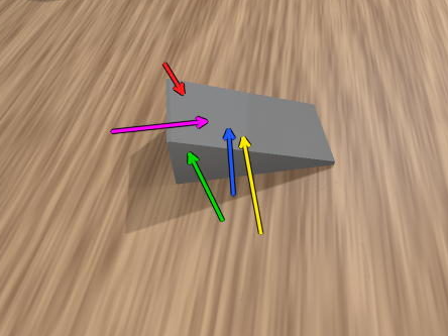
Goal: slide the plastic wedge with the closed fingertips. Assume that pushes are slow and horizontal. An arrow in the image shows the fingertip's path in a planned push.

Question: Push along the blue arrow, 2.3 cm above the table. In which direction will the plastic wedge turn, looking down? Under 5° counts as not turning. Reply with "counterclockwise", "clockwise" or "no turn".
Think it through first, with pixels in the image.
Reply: The push goes from [233, 194] to [228, 130].
In the image, it goes mostly up.
The center of mass is at [229, 131]. Projected to the push's height, it's at [228, 119].
The push's line passes through the center of mass.
Pushing up, through the center of mass, slides it with almost no turn.
Answer: no turn
